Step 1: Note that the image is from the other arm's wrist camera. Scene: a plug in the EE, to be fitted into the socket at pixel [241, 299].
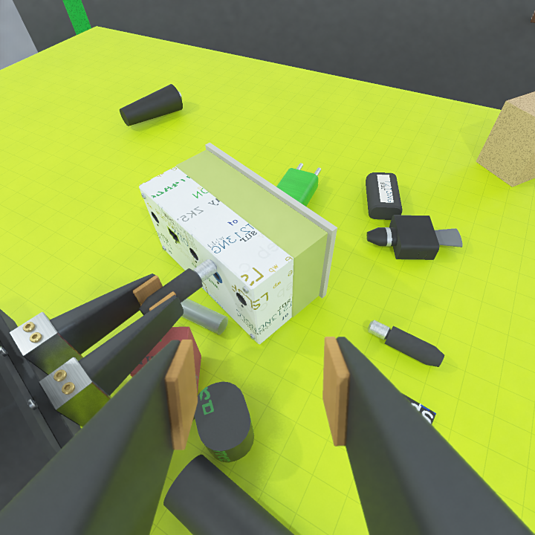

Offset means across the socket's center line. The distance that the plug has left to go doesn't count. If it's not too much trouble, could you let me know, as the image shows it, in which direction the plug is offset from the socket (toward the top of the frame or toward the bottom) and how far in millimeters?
Toward the top of the frame, 27.0 mm
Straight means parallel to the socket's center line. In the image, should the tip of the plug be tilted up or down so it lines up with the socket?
down
